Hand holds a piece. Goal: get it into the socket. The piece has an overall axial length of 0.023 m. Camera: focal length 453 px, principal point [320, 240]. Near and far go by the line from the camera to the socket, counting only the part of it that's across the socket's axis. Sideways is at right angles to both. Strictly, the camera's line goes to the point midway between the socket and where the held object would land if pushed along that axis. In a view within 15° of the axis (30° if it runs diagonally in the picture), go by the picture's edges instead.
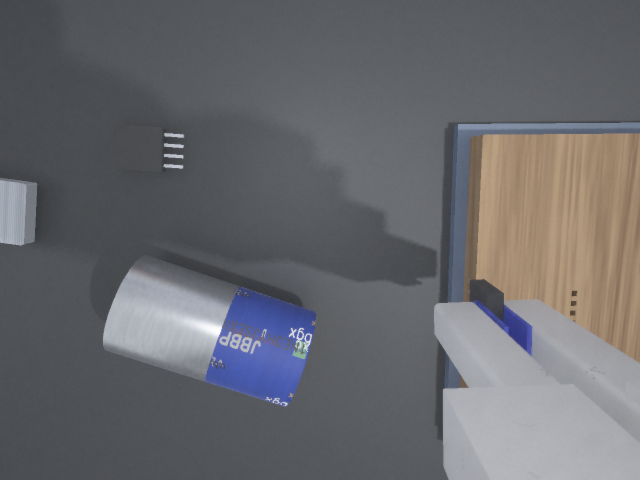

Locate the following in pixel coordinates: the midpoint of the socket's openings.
[573, 308]
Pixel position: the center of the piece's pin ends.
[469, 296]
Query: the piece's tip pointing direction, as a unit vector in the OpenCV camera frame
[0.02, -0.16, 0.99]
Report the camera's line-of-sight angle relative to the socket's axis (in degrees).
35.2 degrees
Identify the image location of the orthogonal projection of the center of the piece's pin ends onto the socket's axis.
[584, 314]
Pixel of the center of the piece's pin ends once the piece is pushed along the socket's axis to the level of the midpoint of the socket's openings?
[463, 291]
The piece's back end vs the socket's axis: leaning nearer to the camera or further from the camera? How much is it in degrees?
Nearer, 2.4 degrees
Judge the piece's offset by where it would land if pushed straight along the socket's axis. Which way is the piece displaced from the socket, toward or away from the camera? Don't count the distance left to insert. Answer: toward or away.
toward
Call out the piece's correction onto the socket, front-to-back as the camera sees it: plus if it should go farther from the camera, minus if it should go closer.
+36 mm
